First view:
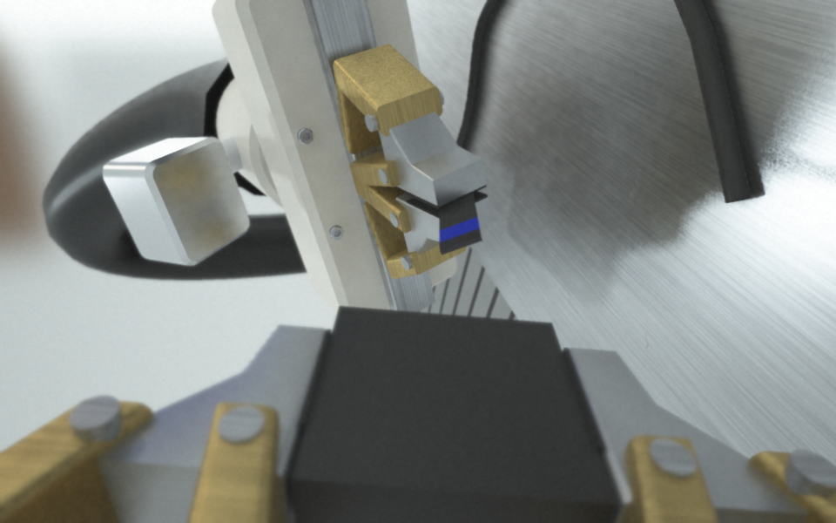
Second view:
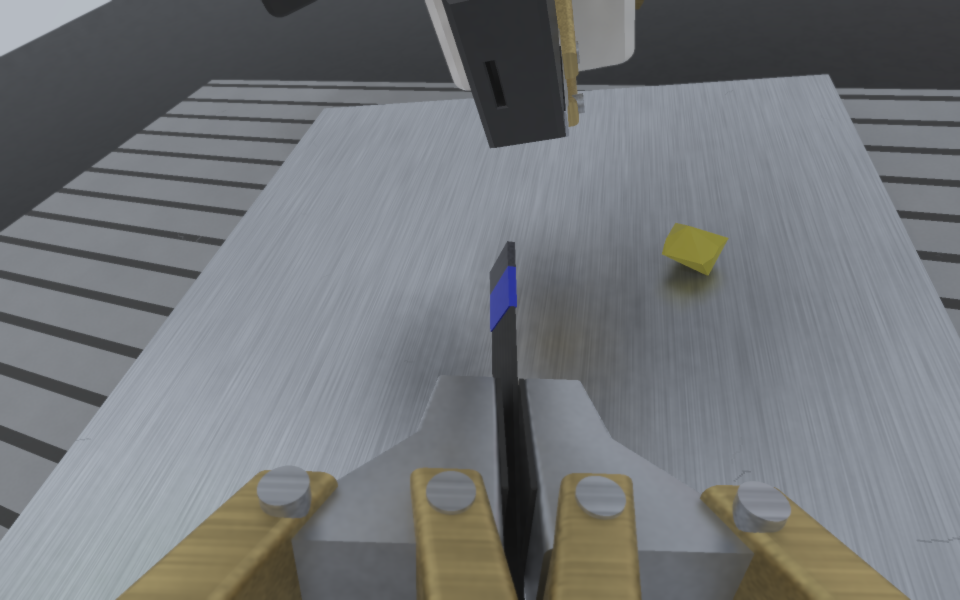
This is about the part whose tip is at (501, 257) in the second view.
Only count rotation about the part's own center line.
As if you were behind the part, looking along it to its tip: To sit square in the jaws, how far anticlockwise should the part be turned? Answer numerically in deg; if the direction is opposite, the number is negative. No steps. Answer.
11
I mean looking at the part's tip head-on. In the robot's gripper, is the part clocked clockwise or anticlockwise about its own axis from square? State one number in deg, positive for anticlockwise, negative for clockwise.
11
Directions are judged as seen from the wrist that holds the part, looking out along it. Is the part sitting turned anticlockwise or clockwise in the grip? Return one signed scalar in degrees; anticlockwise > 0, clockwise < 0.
-11
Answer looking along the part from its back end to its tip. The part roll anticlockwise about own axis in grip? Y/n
No
